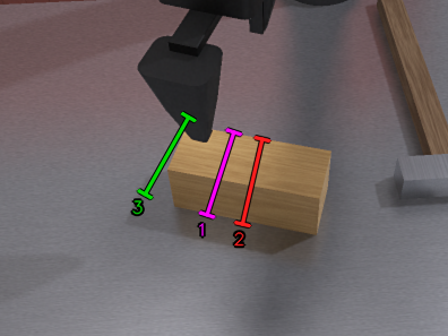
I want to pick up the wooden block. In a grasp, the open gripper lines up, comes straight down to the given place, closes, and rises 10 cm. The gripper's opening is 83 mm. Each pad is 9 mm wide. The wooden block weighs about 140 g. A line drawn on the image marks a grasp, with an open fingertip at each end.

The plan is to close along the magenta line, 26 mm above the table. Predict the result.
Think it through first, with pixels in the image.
Open fingertips: [207, 214] and [233, 132]
Way in: clear.
The fingers overlap it by 19 mm from their tips.
Width at the pads: 45 mm
Once gripped, the pads press on it head-on.
Weight: about 140 g
Center of mass: [251, 179], 23 mm horizontally from the middle of where it's gripped
The pads can hold that.
Answer: It's held firmly, and lifts cleanly.
